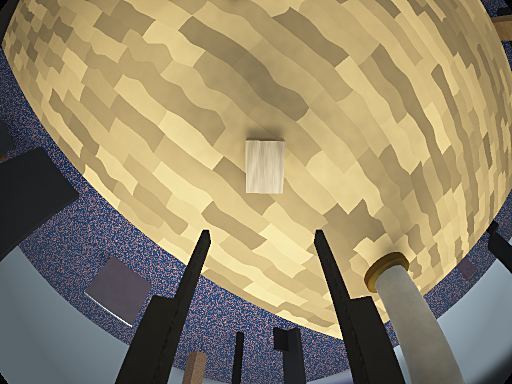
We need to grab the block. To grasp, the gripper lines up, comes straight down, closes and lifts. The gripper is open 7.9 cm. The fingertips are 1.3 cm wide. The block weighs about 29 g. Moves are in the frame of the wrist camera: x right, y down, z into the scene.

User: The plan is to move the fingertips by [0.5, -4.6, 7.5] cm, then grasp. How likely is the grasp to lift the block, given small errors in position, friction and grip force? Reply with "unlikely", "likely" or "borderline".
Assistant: likely

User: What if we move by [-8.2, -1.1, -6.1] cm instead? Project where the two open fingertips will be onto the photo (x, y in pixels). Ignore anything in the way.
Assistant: [70, 227] and [170, 242]

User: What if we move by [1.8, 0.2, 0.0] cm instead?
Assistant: [233, 238] and [336, 237]

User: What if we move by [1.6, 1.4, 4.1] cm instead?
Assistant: [236, 241] and [317, 240]

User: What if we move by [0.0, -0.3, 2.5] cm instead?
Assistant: [216, 227] and [306, 227]

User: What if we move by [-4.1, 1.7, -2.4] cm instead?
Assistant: [149, 263] and [261, 272]

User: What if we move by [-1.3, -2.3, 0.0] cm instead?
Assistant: [192, 205] and [298, 206]

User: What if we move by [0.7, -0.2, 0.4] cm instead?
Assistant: [219, 232] and [321, 232]

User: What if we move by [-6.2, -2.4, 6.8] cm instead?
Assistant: [172, 200] and [239, 200]
